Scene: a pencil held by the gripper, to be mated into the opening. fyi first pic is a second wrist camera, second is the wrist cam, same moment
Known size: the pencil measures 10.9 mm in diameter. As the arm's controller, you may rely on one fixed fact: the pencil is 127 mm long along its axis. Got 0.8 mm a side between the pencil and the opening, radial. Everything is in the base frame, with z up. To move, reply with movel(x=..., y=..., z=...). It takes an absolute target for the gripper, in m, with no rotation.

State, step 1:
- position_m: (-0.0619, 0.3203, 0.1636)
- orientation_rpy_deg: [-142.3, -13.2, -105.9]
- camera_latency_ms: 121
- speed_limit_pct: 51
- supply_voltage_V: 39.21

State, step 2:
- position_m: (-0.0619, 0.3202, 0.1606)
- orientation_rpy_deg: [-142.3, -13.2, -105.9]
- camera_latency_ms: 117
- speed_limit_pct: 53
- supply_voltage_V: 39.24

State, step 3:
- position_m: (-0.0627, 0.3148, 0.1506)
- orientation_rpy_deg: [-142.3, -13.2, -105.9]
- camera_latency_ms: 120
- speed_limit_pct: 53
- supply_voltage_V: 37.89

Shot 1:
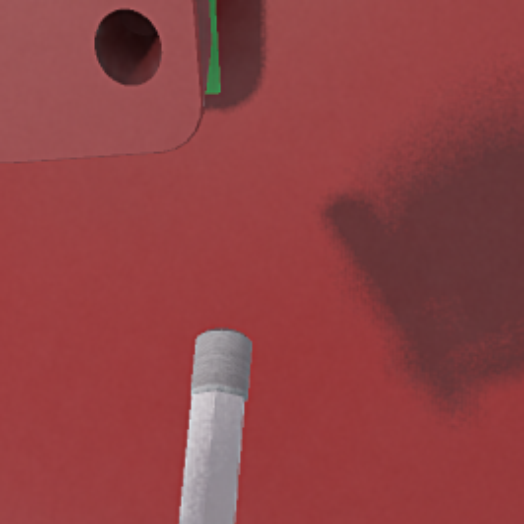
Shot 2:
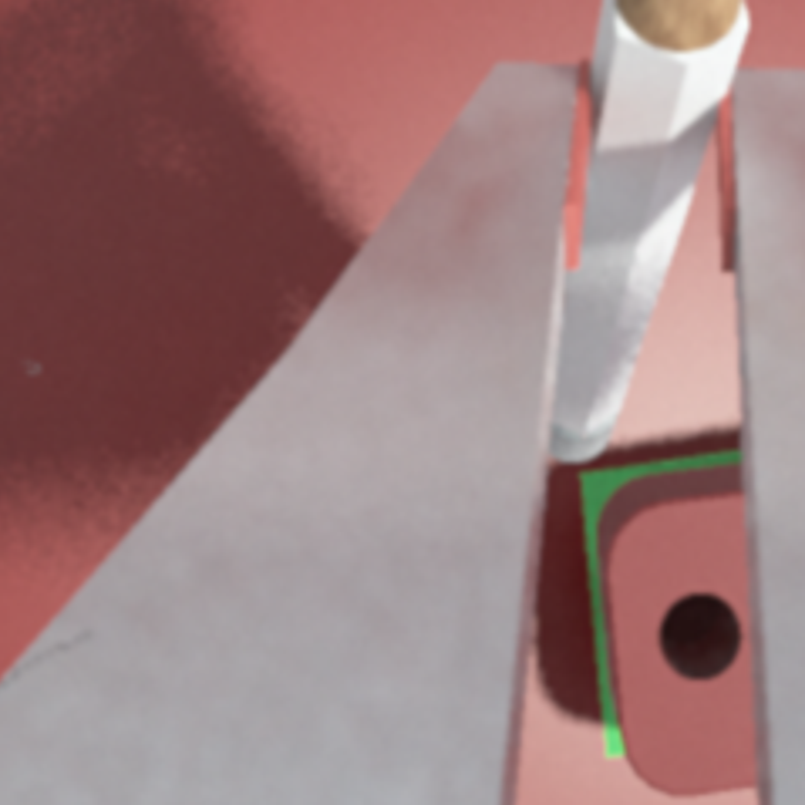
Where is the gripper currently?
(-0.0627, 0.3148, 0.1506)
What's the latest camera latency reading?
120 ms
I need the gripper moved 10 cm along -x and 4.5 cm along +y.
movel(x=-0.1627, y=0.3598, z=0.1506)
